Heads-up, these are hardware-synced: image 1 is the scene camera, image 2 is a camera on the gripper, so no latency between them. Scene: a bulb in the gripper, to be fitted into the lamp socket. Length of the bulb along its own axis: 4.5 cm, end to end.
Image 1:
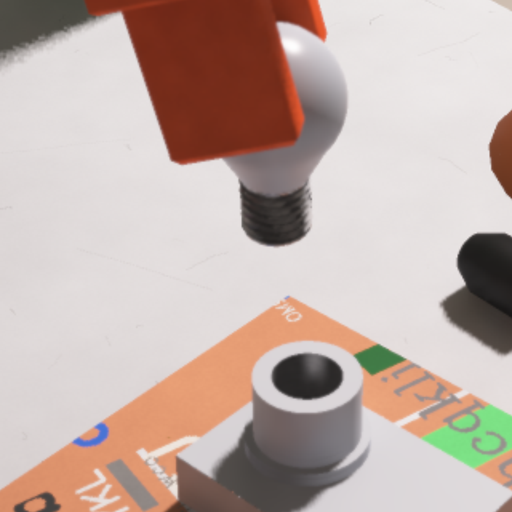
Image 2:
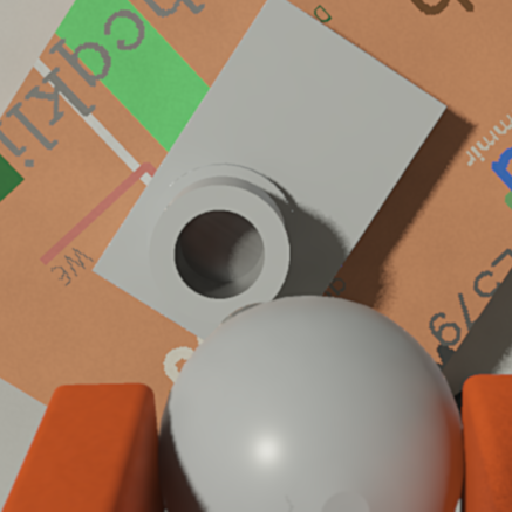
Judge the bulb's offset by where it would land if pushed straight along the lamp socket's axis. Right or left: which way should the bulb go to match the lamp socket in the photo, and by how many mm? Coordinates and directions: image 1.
Right, 6 mm

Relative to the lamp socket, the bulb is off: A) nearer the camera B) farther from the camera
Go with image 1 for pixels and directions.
A

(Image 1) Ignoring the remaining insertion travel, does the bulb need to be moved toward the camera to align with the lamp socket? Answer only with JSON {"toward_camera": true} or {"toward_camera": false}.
{"toward_camera": false}

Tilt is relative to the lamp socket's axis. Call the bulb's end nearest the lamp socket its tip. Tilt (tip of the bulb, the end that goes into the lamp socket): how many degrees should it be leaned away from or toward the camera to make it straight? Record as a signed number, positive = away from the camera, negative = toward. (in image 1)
-8°

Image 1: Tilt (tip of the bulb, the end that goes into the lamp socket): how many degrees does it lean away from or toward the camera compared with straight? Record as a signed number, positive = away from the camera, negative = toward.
8°
